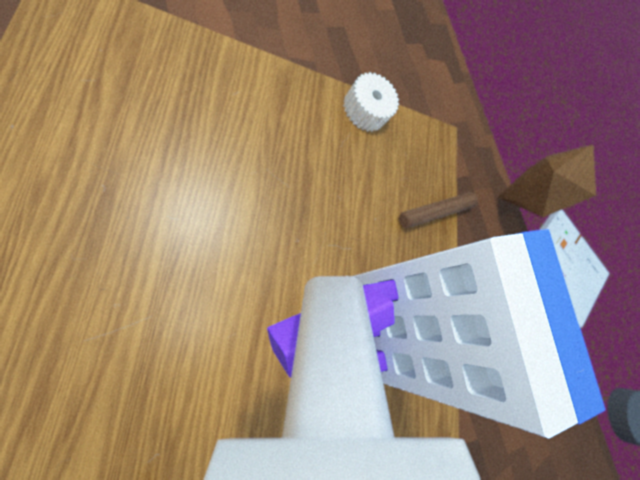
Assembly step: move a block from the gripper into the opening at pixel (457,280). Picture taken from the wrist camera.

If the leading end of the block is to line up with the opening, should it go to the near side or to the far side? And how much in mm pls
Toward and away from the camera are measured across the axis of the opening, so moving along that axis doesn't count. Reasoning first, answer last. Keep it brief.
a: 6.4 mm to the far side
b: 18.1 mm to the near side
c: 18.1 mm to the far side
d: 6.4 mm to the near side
Tip at (379, 303), opening at (457, 280)
Gap along the axis ≈ 28.8 mm
Pushed straight in, it lands at (446, 289)
Its miss has a component of 13.0 px to the far side
Scale that way ≈ 2.02 px/mm
Offset = 13.0 / 2.02 = 6.4 mm
So: d

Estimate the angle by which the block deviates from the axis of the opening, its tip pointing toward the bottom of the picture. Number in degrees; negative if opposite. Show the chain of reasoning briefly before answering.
Tip at (379, 303)
30 mm back along its center line: (298, 342)
If it were straight, that would be at (293, 321)
The difference has a component of 21.2 px toward the bottom of the picture
At about 3.52 px/mm, that's 21.2 / 3.52 = 6.0 mm
Its tail end leans asin(6.0 / 30) = 12° that way, so its tip points toward the top of the picture
So: -12

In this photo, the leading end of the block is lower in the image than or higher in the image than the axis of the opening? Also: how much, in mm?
2.3 mm lower

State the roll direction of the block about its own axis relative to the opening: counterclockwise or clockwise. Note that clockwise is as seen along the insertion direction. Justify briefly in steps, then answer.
Across its tip, its midline runs from (378, 291) to (380, 314)
Matched to the opening, that would run from (374, 290) to (385, 316)
So it's rolled about 31° clockwise
So: clockwise

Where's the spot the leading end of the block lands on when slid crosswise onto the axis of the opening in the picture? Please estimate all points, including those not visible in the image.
(388, 294)

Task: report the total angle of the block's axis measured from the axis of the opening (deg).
12
